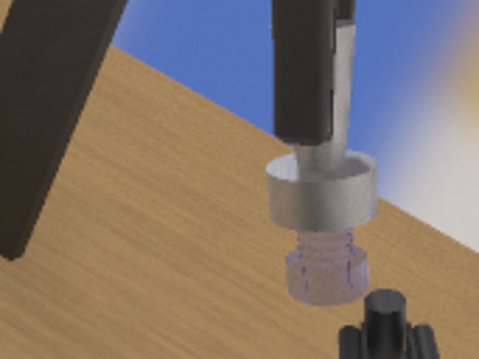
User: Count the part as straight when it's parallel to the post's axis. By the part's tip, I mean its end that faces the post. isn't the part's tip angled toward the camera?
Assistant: yes

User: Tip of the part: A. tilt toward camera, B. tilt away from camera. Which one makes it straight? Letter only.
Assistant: B

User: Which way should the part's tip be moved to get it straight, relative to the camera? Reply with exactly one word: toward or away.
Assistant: away

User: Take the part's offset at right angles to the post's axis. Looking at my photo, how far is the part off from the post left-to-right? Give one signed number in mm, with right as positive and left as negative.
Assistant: -13.6 mm

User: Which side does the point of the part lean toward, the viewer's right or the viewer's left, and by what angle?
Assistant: The viewer's right, 2°

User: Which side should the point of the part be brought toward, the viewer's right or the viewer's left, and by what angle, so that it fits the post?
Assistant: The viewer's left, 2°

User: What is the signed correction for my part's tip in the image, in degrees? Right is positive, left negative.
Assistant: -2°

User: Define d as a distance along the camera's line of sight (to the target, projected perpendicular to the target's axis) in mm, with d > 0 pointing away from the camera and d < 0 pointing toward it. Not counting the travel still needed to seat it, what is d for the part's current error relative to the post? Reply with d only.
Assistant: 3.2
